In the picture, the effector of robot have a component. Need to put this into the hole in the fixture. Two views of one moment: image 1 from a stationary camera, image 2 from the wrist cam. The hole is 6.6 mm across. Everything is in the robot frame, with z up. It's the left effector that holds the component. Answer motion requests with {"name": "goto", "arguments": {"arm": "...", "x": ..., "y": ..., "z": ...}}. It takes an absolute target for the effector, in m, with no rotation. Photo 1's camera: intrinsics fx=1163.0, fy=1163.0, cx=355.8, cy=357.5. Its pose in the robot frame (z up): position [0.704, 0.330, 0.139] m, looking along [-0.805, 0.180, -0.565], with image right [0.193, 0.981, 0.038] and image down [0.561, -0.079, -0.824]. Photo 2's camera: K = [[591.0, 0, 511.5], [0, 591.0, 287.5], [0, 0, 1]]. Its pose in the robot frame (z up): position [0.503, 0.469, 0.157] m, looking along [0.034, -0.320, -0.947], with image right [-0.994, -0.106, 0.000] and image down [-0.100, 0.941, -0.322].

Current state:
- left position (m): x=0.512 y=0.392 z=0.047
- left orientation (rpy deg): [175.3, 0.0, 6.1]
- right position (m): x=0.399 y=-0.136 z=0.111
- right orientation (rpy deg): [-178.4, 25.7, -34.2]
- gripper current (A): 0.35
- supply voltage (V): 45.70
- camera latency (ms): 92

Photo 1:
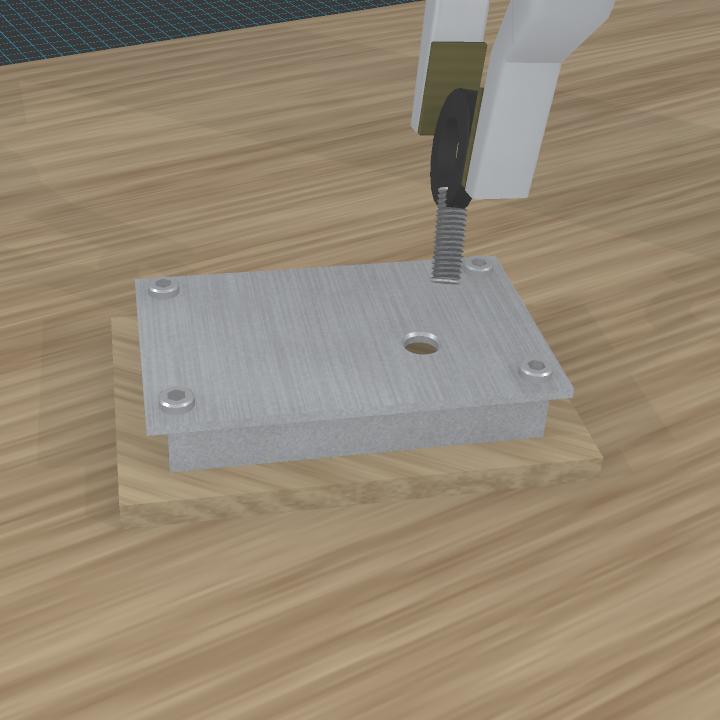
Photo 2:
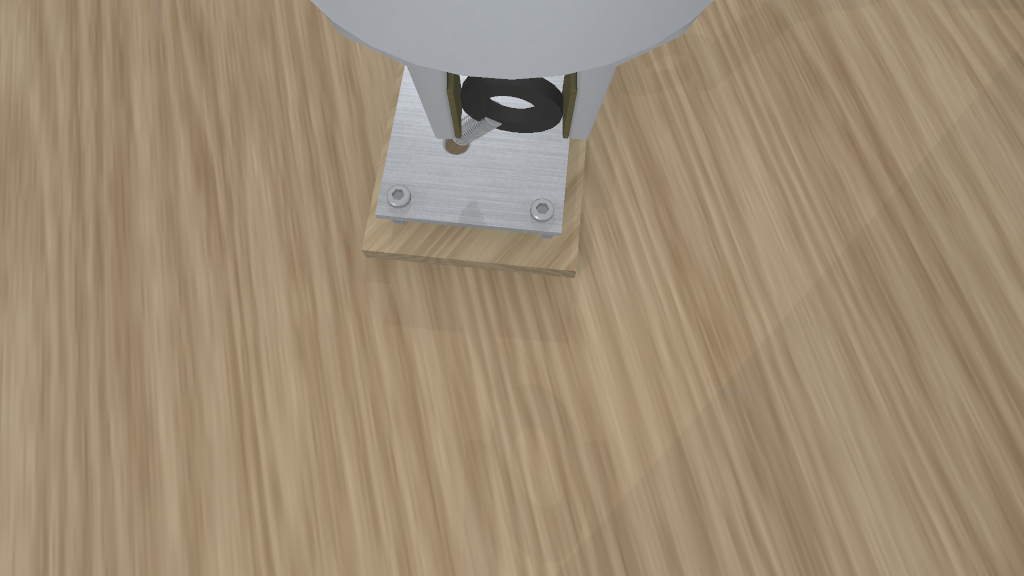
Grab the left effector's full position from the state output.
x=0.512 y=0.392 z=0.047

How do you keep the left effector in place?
{"name": "goto", "arguments": {"arm": "left", "x": 0.512, "y": 0.392, "z": 0.047}}
